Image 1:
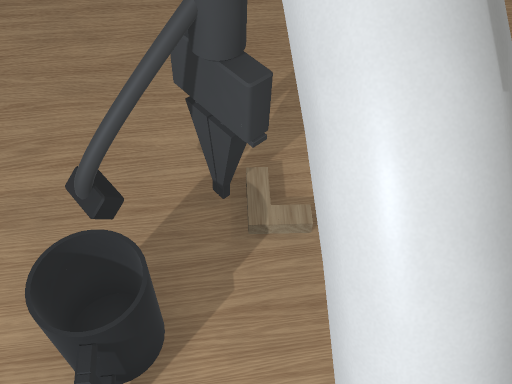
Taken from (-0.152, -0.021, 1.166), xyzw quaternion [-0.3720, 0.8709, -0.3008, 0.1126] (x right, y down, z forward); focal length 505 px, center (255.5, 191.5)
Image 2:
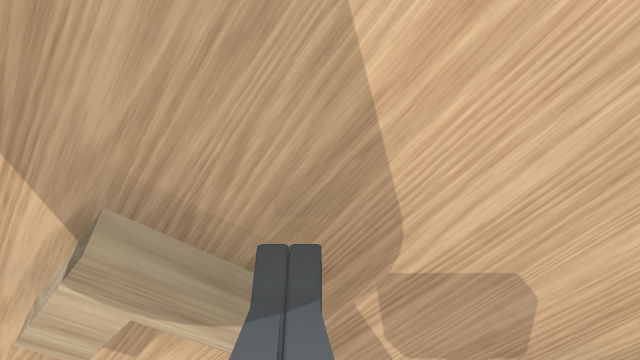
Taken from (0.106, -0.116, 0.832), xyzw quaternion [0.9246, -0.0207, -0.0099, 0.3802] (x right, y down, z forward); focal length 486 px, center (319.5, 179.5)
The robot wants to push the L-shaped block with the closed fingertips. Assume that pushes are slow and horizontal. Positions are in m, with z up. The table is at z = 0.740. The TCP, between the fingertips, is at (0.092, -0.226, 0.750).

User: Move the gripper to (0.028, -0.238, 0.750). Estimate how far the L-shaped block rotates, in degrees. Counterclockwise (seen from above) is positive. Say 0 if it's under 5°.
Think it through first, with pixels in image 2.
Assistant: The push goes from (290, 254) to (82, 284).
In image 2, it goes mostly left.
The center of mass is at (152, 300).
The push's line passes above the center of mass.
Pushing left, above the center of mass, turns it counterclockwise.
Answer: 30
